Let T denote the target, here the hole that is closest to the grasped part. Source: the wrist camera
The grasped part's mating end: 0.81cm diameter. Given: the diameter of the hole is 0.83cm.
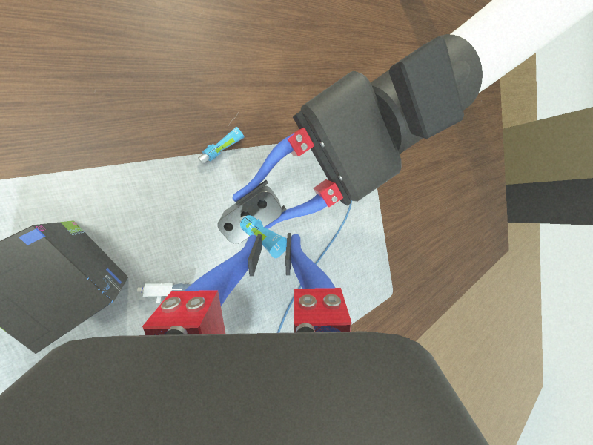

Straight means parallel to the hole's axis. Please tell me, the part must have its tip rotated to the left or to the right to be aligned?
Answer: To the right.
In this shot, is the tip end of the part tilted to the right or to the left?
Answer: It's tilted to the left.
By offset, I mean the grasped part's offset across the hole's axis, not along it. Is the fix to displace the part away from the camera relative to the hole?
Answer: No
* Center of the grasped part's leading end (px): [244, 220]
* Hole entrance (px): [245, 215]
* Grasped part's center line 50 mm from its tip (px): [273, 242]
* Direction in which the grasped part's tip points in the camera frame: [-0.57, -0.31, 0.76]
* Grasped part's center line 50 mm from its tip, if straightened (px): [238, 247]
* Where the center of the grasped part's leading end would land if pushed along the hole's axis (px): [244, 217]
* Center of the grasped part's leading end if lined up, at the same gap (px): [244, 218]
